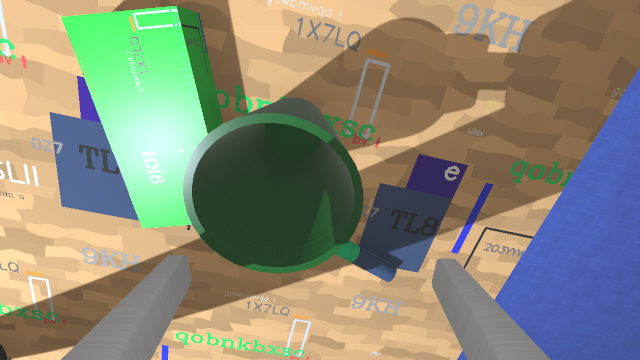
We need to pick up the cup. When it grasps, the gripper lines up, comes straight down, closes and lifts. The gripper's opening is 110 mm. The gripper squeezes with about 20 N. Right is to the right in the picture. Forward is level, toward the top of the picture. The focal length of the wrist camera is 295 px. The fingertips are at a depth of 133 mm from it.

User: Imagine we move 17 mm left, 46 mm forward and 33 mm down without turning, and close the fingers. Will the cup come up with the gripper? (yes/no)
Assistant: yes

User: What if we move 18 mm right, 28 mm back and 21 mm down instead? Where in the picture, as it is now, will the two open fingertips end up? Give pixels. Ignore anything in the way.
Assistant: (246, 283) and (445, 285)

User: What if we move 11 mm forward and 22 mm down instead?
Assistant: (203, 220) and (421, 223)

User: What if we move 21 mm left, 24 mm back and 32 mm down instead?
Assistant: (182, 264) and (371, 267)

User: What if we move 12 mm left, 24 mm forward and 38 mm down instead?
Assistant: (187, 183) and (393, 187)

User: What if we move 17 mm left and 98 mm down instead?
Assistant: (218, 180) and (365, 182)

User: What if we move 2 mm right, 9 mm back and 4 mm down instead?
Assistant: (200, 277) and (431, 280)

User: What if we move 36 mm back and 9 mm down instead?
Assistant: (208, 310) and (417, 312)

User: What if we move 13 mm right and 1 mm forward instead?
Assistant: (219, 266) and (463, 269)
